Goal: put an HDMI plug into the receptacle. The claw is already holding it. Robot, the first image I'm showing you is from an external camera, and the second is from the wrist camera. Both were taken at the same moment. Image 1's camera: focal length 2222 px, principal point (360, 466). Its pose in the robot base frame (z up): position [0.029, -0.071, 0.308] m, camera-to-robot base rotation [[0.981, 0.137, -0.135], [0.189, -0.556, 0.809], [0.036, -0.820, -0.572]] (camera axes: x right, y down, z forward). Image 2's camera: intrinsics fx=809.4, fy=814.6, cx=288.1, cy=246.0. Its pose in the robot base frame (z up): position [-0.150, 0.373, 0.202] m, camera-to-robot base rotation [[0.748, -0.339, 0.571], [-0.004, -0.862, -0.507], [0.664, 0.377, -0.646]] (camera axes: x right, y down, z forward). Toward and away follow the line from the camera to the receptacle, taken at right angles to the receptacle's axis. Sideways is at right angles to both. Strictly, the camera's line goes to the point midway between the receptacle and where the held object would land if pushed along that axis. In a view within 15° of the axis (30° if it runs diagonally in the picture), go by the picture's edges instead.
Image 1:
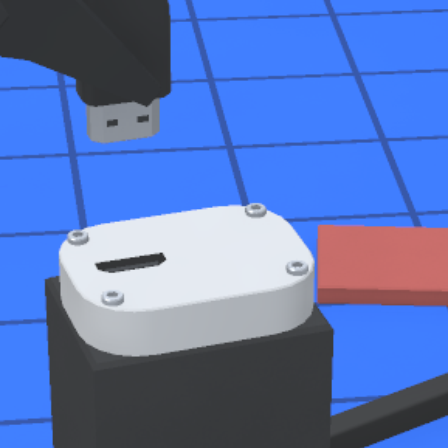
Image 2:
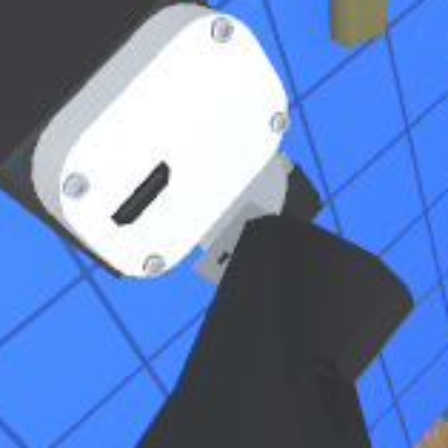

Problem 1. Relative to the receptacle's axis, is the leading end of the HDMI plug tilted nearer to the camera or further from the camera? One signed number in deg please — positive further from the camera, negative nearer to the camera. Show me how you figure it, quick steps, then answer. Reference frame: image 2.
Leading end at (226, 240)
30 mm back along its center line: (360, 322)
If it were straight, that would be at (360, 322)
The difference has a component of 0.0 px nearer to the camera
At about 4.04 px/mm, that's 0.0 / 4.04 = 0.0 mm
Its tail end leans asin(0.0 / 30) = 0° that way
Answer: 0

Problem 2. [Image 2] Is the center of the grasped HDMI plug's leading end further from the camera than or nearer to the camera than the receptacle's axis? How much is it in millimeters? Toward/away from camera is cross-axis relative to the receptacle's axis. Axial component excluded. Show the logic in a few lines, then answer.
Image 2: leading end at (226, 240), receptacle at (143, 195)
Image 1: leading end at (124, 135), receptacle at (131, 263)
Let g be the gap along the axis, d the offset away from image 2's camera, and s the offset downward in image 2
s ≈ -0.9 mm
In image 2 it looks 14.7 mm out along the axis: 0.63 g + 0.77 d = 14.7
In image 1 it looks 24.9 mm out along the axis: 0.87 g - 0.43 d - 0.24 s = 24.9
Solving: g = 26.9 mm, d = -2.9 mm
Answer: 2.9 mm nearer
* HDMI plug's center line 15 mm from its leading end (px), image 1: (123, 65)
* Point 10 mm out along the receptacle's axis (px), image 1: (130, 219)
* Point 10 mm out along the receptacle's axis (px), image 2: (174, 215)
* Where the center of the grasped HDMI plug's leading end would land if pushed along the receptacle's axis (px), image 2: (135, 185)
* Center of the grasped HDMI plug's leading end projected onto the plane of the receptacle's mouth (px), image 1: (128, 256)

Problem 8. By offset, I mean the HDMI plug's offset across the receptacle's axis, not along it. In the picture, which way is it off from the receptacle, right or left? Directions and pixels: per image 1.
left

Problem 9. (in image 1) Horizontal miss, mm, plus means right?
-0.7 mm
